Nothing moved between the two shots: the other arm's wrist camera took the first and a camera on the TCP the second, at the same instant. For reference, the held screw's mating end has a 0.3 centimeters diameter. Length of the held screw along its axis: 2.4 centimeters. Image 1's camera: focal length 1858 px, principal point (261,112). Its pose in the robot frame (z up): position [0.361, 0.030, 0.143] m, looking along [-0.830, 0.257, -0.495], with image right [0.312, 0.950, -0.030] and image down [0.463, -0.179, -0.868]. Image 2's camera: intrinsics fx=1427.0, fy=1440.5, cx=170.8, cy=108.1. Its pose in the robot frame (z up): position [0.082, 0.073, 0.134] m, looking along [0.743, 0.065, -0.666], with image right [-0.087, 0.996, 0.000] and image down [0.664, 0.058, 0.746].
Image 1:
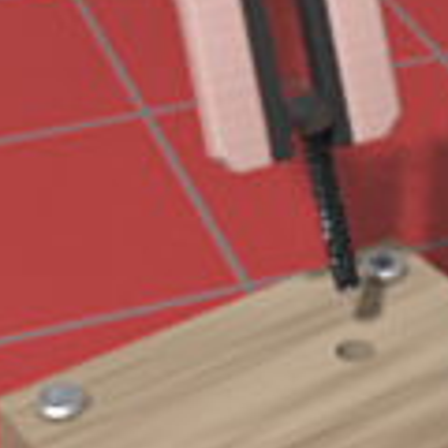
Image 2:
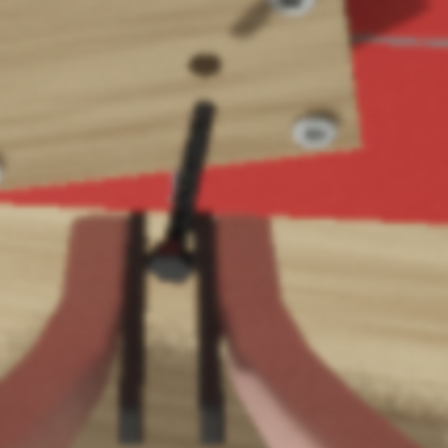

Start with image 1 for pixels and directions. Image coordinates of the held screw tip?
(347,285)
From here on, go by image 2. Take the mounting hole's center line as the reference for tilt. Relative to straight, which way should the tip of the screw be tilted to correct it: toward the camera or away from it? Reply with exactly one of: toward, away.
toward
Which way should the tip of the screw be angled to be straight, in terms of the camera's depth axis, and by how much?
Toward the camera, 3°
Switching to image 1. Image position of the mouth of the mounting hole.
(355,351)
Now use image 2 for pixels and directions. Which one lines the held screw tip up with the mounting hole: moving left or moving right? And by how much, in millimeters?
Right, 0.1 mm
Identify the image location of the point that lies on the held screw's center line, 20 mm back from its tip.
(175,241)
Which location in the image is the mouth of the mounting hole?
(205,64)
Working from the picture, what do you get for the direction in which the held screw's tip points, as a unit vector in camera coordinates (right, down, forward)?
[0.17, -0.71, 0.69]
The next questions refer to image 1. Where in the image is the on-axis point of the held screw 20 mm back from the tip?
(313,134)
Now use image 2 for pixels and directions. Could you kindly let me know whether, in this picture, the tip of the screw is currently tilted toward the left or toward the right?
The tip is tilted toward the right.
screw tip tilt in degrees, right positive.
10
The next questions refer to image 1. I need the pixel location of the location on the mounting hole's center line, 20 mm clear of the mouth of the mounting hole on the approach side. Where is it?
(354,199)
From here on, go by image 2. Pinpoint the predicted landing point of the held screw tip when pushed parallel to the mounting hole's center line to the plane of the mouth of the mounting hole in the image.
(204,55)
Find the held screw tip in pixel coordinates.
(205,106)
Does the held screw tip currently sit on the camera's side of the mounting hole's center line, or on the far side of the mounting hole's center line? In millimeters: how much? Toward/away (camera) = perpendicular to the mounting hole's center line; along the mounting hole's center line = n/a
Camera's side, 1.5 mm
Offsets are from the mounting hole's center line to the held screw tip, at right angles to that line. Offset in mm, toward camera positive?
1.5 mm
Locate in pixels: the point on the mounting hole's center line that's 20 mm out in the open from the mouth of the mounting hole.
(208,198)
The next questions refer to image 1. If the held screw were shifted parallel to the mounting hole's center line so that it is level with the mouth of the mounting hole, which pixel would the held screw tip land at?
(348,343)
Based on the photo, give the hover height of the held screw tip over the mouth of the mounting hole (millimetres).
8.0 mm
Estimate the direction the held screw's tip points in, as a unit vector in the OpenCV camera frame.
[0.20, 0.84, 0.51]
